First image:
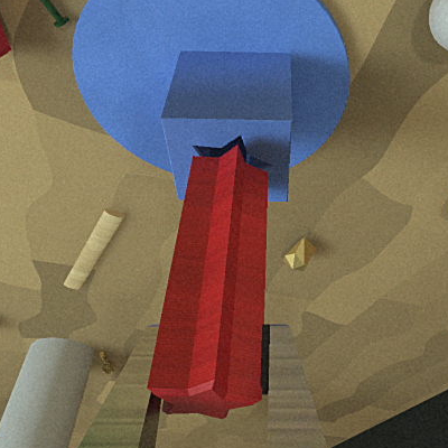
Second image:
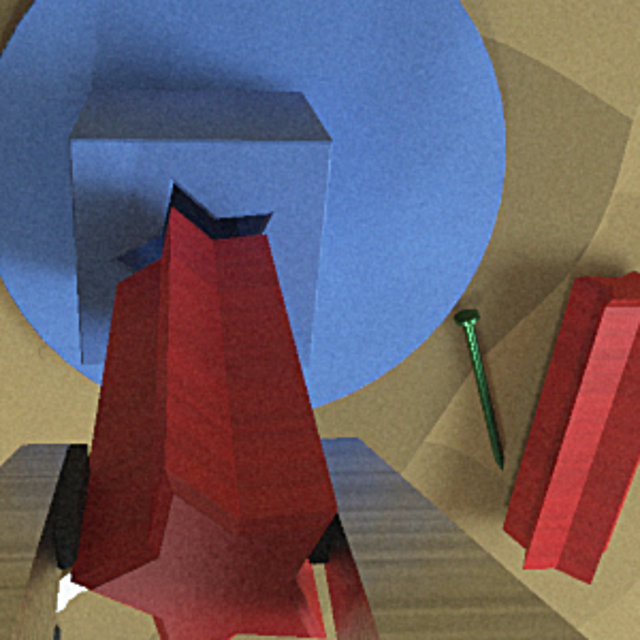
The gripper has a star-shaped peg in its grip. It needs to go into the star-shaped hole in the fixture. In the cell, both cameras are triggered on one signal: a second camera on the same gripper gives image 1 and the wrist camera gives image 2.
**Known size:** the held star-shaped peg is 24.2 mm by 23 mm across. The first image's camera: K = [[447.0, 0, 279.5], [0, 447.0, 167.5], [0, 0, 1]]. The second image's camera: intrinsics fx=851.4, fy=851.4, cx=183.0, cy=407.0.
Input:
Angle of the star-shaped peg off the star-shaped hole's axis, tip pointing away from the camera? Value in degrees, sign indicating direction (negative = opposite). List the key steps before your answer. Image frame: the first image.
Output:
Tip at (228, 170)
50 mm back along its center line: (211, 318)
If it were straight, that would be at (211, 318)
The difference has a component of 0.0 px closer to the camera
At about 1.87 px/mm, that's 0.0 / 1.87 = 0.0 mm
Its back end leans asin(0.0 / 50) = 0° that way
Answer: 0

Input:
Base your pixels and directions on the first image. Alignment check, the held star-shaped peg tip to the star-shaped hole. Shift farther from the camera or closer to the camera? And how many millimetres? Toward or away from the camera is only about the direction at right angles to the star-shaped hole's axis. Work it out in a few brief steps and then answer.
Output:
The first image: tip at (228, 170), star-shaped hole at (230, 164)
The second image: tip at (198, 279), star-shaped hole at (198, 261)
Let g be the gap along the axis, d the offset away from the first image's camera, and s the offset to the right in the first image
s ≈ -0.2 mm
In the first image it looks 1.8 mm out along the axis: 0.72 g + 0.7 d = 1.8
In the second image it looks 2.7 mm out along the axis: 0.36 g - 0.91 d - 0.19 s = 2.7
Solving: g = 3.9 mm, d = -1.4 mm
Answer: Farther, 1.4 mm

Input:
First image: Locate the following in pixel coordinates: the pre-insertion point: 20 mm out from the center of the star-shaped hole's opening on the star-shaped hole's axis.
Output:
(224, 212)

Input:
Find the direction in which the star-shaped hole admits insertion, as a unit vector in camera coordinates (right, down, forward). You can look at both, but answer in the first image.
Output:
[0.00, -0.72, 0.70]

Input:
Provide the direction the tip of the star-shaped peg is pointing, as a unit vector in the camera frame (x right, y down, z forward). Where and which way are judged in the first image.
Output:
[0.00, -0.72, 0.70]

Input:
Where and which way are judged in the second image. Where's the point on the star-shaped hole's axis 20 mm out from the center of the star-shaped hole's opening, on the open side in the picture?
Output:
(201, 314)

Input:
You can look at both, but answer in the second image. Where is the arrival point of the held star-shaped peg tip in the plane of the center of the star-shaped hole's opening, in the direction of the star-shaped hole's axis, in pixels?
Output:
(198, 269)

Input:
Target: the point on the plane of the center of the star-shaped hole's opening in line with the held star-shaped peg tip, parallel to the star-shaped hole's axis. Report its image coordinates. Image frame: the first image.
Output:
(229, 161)
